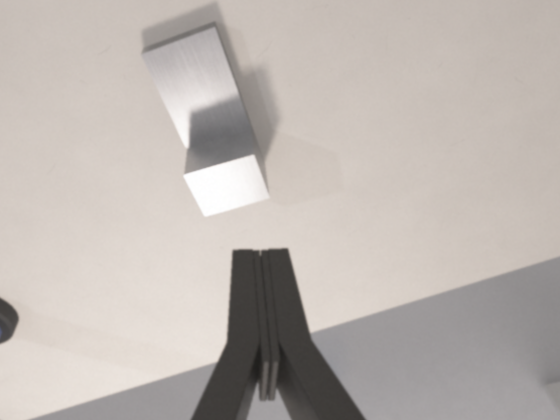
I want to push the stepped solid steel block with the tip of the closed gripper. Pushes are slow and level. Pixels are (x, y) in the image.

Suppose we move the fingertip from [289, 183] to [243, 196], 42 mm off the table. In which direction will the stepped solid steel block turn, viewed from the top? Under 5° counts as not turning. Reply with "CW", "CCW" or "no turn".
CW
